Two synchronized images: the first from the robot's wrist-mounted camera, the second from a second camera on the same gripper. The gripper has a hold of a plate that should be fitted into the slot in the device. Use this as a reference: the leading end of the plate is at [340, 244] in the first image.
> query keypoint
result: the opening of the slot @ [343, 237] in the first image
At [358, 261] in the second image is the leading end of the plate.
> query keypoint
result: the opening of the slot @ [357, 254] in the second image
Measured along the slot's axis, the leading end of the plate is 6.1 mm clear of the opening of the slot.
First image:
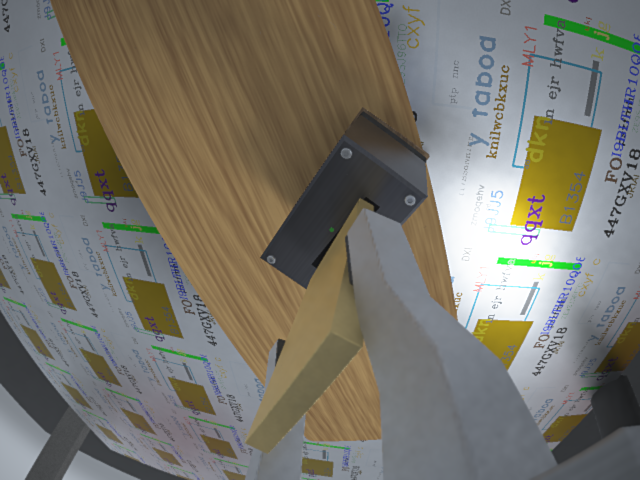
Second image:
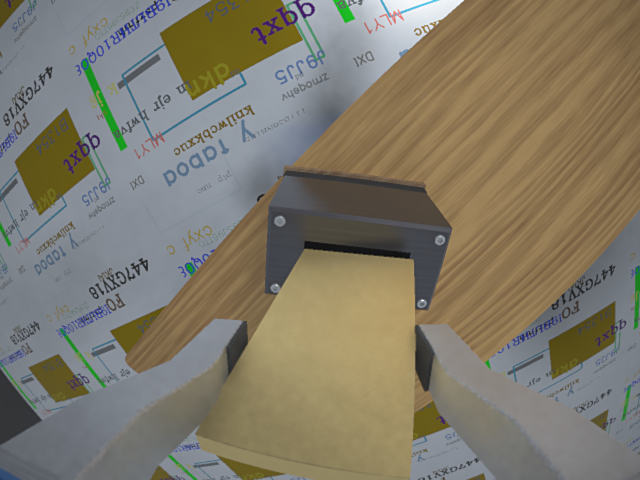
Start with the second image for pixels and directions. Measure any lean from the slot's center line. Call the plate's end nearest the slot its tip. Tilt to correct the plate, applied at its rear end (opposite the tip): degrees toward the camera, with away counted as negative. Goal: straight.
-2°

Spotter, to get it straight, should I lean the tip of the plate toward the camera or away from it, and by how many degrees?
Toward the camera, 2°

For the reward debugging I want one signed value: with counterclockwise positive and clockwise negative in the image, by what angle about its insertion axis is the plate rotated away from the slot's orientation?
6°

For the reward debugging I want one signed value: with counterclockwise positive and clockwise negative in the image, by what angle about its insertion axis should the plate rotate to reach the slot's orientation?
-6°
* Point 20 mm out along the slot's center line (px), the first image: [334, 260]
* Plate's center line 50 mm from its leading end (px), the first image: [324, 300]
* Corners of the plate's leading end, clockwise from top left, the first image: [359, 197], [373, 205], [323, 285], [310, 278]
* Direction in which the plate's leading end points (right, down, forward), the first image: [0.17, -0.35, 0.92]
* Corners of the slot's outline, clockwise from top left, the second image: [304, 240], [411, 252], [407, 268], [302, 256]
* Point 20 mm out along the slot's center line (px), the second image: [359, 278]
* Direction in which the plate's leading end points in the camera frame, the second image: [0.22, -0.39, 0.89]
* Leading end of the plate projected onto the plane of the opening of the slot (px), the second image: [357, 254]
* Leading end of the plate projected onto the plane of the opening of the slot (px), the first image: [343, 237]

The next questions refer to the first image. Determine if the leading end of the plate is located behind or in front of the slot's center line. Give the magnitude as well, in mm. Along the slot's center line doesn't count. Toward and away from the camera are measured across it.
0.0 mm

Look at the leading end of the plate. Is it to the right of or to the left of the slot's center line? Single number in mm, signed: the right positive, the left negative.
0.0

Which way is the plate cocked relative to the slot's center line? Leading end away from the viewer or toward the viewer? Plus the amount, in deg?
Away, 10°

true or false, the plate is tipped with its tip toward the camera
false
